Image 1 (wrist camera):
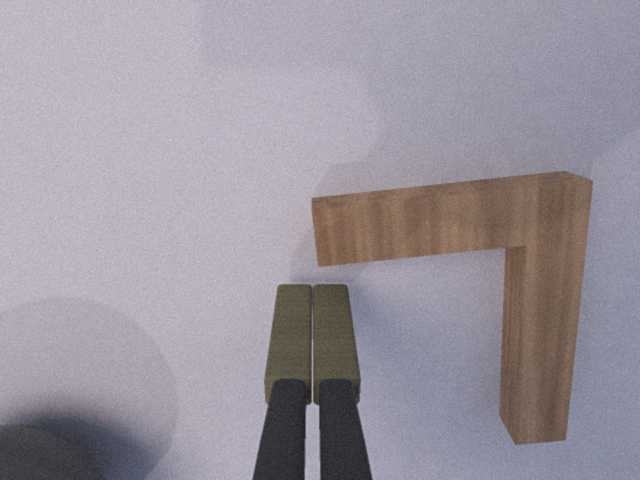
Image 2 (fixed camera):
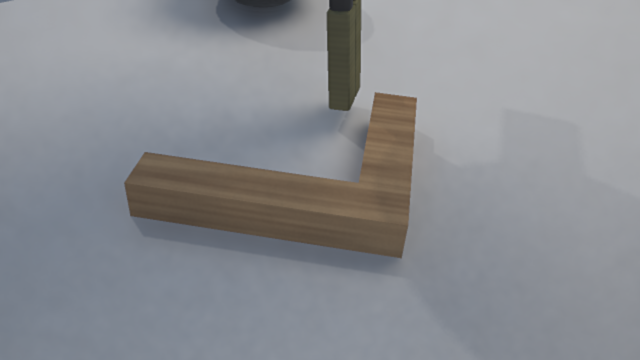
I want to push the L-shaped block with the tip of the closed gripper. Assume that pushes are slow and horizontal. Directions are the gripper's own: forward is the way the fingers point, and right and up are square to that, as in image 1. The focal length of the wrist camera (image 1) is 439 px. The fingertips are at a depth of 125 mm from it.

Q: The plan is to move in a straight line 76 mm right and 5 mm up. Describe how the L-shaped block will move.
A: It slides along with almost no turn.

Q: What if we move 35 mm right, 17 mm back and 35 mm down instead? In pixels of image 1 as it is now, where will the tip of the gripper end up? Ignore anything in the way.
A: [436, 434]

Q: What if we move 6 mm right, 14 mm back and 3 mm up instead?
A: [334, 314]

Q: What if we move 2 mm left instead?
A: [303, 295]
